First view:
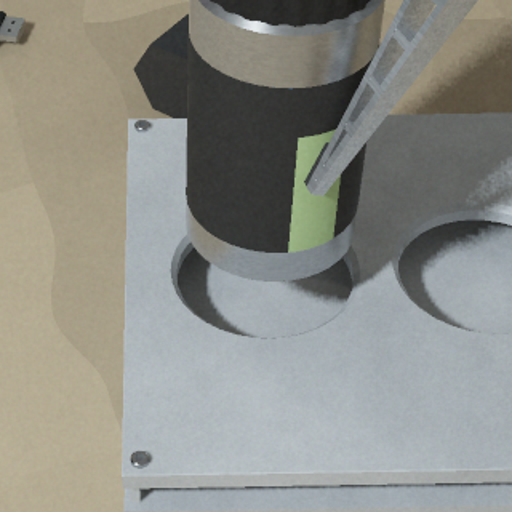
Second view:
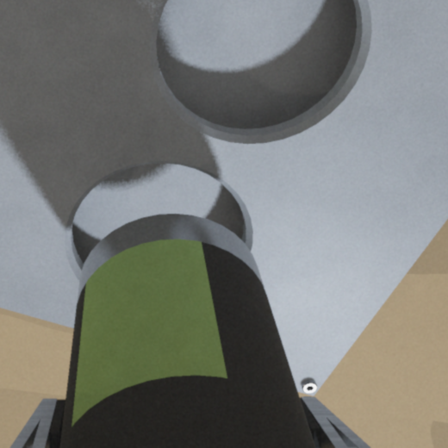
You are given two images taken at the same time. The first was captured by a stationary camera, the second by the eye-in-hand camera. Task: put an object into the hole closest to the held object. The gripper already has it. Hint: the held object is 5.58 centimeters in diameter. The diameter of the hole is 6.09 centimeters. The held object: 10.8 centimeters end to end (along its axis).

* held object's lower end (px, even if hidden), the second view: (169,285)
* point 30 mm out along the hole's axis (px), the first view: (268,203)

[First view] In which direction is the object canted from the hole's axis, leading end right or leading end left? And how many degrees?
left, 1 degree
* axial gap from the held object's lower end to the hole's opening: 21.1 mm
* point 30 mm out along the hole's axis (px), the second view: (164,306)
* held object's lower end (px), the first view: (269,227)
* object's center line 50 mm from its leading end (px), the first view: (278,104)

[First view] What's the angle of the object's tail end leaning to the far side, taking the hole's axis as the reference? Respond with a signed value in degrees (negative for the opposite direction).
1
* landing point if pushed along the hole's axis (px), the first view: (267,273)
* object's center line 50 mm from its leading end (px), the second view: (183,431)

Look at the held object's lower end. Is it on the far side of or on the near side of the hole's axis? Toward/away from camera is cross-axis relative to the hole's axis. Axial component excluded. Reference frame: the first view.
near side

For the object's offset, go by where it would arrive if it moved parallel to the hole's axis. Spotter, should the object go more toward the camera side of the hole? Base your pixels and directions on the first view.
No
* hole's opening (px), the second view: (159,243)
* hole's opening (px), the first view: (265,269)
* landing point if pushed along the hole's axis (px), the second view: (164,243)
